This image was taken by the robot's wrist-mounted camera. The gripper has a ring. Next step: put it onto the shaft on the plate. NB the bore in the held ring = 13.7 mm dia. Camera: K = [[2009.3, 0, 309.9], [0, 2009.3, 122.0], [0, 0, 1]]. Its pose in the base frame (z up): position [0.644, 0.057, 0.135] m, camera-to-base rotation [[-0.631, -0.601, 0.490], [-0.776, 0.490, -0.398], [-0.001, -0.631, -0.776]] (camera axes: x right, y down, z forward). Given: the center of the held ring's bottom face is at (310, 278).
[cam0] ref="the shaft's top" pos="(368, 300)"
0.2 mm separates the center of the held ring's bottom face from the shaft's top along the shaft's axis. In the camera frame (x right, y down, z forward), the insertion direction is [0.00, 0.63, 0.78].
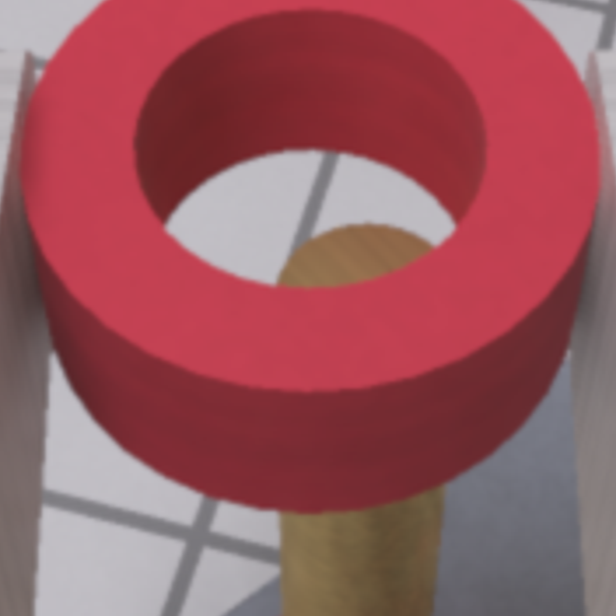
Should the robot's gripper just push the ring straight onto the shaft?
No. Shift the ring 2.5 mm right. Then push it straight on.
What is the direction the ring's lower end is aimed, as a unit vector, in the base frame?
[0.01, 0.00, -1.00]
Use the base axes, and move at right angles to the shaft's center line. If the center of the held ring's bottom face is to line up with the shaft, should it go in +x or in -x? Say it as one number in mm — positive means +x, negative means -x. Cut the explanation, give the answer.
-2.3
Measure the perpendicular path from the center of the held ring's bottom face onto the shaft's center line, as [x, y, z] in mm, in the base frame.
[-2.3, -1.3, 0.0]
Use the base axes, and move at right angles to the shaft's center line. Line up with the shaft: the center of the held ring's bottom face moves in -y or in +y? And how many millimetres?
1.3 mm -y
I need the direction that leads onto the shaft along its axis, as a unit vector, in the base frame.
[0.00, 0.00, -1.00]
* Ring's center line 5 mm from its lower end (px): (310, 208)
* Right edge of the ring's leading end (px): (575, 284)
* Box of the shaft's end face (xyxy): [272, 223, 464, 382]
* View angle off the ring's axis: 34°
